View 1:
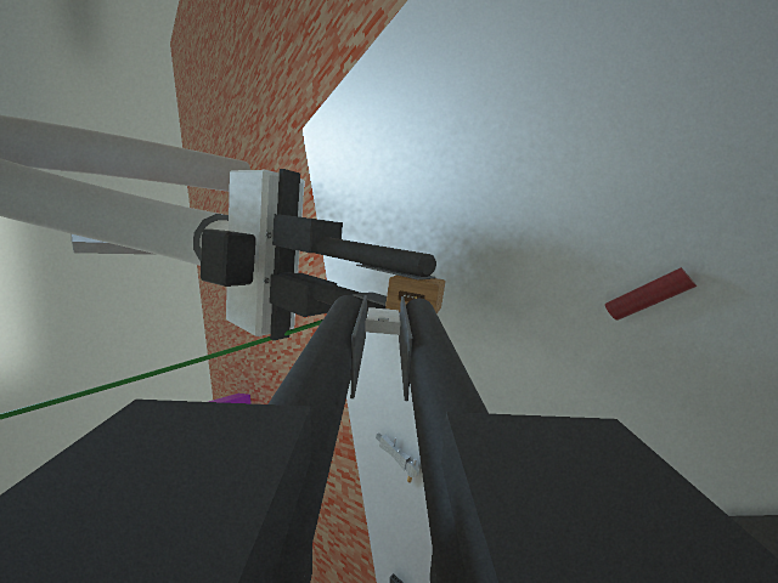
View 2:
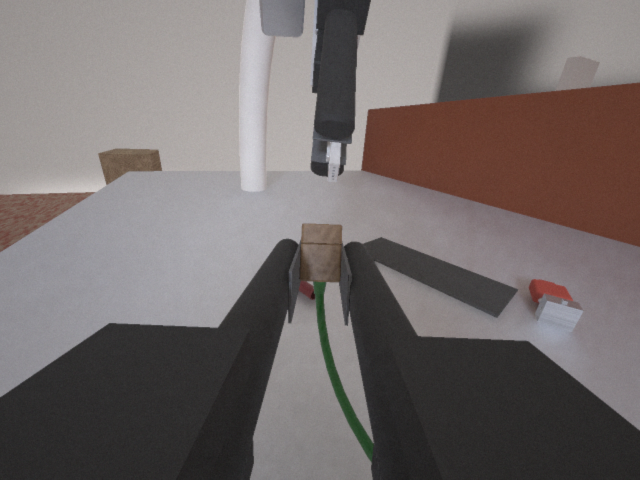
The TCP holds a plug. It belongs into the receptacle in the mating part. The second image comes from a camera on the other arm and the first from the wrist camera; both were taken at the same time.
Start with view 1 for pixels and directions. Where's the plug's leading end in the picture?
[383, 313]

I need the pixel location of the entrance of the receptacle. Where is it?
[411, 297]

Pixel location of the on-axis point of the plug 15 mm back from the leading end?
[382, 325]

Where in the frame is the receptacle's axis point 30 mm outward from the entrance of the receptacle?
[393, 309]

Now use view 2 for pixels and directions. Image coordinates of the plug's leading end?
[333, 173]

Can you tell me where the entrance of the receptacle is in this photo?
[321, 228]

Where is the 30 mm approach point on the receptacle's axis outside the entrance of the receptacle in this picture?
[324, 166]

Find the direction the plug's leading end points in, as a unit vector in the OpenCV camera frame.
[-0.07, 0.91, -0.41]

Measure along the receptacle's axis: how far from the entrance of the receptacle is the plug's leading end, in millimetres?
24.4 mm

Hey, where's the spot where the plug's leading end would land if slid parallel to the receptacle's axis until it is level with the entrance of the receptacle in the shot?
[331, 226]

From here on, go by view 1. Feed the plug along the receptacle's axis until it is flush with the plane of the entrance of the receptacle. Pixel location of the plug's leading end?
[398, 303]

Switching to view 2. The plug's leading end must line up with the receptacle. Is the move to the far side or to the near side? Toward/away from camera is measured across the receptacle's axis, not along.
far side

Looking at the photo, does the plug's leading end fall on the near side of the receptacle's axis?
yes

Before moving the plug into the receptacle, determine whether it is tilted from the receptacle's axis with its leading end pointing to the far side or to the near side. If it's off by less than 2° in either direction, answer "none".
near side

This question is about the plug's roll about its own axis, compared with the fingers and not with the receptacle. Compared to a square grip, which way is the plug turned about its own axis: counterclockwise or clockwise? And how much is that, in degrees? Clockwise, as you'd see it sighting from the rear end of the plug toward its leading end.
clockwise, 2°

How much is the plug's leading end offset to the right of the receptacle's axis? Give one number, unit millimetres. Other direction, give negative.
4.3

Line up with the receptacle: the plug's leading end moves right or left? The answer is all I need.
left

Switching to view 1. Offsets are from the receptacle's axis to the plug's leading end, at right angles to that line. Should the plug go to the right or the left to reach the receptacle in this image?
The right
